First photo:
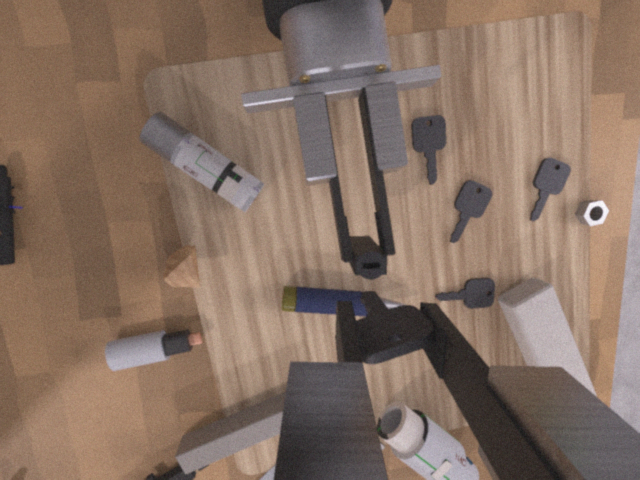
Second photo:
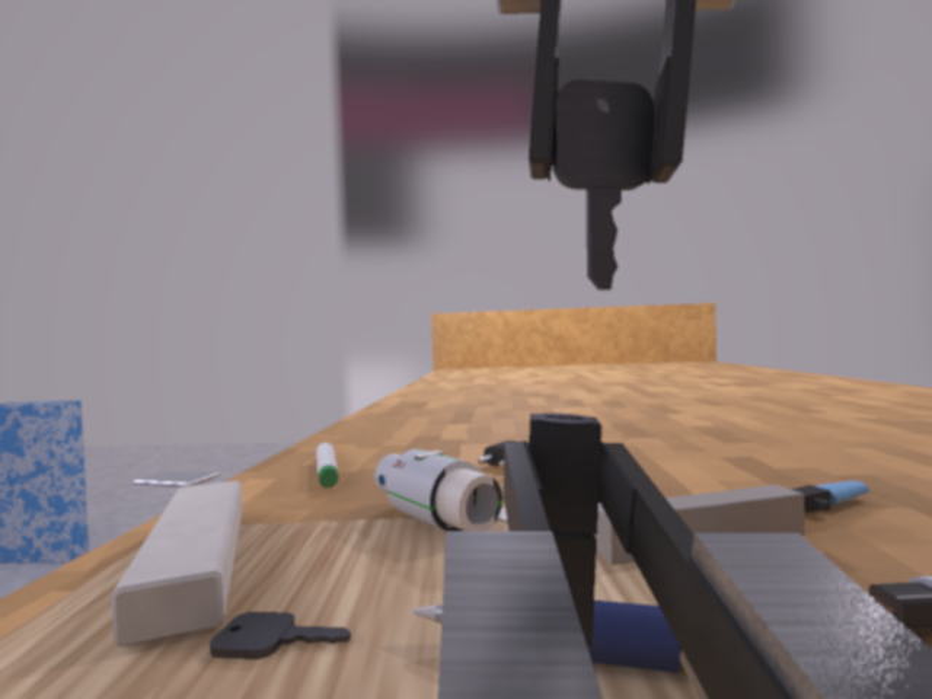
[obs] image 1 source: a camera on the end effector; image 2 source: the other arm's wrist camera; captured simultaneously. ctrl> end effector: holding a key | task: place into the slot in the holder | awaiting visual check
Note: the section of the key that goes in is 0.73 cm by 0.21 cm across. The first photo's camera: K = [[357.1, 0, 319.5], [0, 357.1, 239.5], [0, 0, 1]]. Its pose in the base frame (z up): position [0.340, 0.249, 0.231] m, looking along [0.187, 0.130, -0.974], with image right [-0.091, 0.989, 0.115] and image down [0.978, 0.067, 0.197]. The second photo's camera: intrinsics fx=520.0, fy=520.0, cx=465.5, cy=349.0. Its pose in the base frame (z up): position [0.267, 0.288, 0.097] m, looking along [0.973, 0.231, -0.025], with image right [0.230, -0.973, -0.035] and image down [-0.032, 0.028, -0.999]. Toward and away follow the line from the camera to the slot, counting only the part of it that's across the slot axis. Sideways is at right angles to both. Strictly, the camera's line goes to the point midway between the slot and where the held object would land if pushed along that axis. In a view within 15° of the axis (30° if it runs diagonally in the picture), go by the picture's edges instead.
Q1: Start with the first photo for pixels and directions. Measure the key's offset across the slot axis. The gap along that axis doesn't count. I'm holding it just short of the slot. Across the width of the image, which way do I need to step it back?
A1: To the right.
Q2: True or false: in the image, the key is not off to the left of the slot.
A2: False
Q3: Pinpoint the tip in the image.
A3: (364, 294)
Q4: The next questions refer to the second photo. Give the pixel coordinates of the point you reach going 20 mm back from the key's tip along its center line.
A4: (603, 196)
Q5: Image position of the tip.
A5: (604, 290)
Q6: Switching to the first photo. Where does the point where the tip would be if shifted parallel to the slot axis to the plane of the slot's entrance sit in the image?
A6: (354, 272)
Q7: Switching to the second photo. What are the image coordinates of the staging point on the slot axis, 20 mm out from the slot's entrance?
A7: (568, 323)
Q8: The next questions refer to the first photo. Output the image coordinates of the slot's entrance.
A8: (371, 265)
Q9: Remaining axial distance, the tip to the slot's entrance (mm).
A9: 27.6 mm
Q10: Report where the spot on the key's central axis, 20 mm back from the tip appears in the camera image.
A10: (378, 314)
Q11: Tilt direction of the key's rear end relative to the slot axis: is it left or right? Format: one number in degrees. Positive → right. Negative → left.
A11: +3.2
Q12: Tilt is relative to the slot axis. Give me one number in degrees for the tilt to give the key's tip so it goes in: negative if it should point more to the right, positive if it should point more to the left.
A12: -3.2°
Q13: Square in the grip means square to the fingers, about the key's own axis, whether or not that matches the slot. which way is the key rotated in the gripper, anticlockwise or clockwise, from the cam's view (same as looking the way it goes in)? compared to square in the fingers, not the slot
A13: anticlockwise
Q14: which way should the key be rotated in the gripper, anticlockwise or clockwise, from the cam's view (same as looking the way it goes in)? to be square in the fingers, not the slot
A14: clockwise
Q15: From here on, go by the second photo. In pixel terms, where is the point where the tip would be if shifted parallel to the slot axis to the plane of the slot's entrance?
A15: (599, 417)
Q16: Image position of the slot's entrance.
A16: (564, 417)
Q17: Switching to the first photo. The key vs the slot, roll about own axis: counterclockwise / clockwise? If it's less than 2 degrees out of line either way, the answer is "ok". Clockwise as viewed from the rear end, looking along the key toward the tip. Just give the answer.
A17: counterclockwise
